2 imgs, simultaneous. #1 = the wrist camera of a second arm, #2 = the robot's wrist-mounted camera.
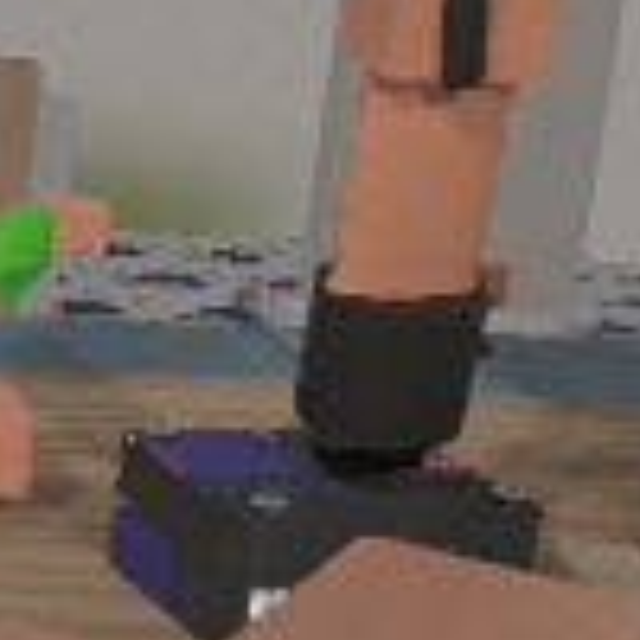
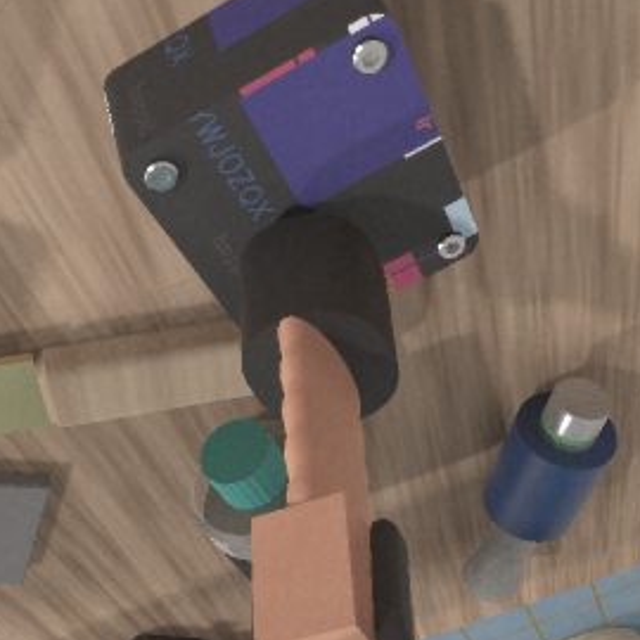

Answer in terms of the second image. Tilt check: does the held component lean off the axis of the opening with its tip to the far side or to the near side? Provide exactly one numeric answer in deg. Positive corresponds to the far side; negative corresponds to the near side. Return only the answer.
3
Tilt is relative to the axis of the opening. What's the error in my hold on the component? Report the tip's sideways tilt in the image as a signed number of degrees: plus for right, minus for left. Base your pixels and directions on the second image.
10°
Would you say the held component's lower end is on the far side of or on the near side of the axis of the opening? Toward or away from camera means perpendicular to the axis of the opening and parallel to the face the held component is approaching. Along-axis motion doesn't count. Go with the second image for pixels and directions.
near side
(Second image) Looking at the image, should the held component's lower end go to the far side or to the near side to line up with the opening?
far side
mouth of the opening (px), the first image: [402, 479]
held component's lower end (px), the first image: [368, 462]
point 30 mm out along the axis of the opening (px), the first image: [432, 296]
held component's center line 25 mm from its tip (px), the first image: [396, 318]
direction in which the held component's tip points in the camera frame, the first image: [-0.13, 0.90, 0.41]
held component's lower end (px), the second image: [310, 245]
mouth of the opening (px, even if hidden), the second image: [308, 263]
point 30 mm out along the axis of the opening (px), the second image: [351, 382]
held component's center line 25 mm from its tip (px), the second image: [319, 348]
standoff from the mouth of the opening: 2.2 mm
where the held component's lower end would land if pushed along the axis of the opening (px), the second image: [307, 236]
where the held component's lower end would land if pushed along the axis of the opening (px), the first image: [366, 476]
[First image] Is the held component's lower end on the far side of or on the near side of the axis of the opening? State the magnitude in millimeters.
near side, 1.3 mm
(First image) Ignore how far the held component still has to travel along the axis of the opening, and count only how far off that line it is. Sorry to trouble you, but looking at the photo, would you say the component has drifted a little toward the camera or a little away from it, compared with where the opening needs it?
toward
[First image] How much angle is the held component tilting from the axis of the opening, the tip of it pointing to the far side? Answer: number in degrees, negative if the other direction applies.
11
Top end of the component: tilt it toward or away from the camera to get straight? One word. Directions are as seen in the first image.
away
